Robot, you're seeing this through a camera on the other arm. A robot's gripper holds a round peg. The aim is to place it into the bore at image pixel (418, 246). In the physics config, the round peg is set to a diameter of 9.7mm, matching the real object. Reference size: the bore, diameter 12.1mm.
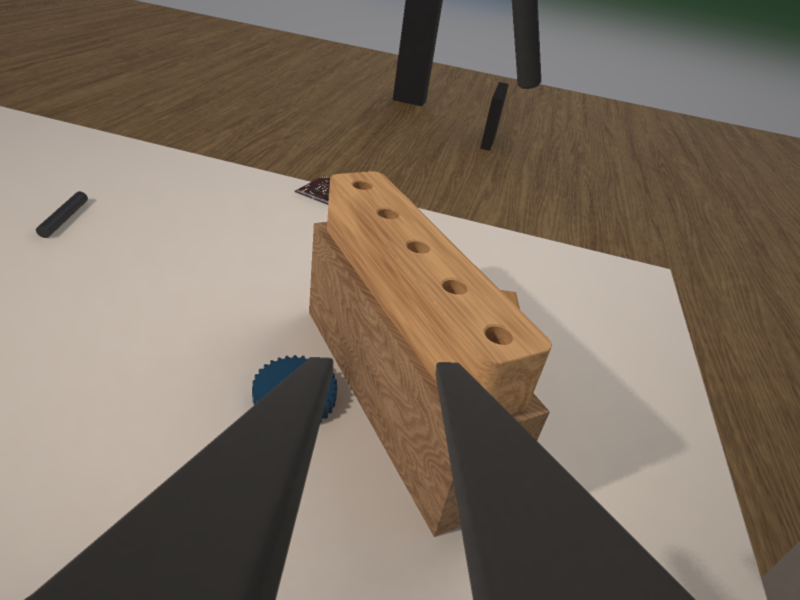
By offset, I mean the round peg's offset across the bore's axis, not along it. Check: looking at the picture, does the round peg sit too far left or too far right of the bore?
Too far right
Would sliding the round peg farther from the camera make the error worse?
No
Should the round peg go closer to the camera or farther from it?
Farther
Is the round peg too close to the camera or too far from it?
Too close
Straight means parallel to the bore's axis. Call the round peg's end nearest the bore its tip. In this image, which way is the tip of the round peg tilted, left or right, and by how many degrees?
Right, 19 degrees
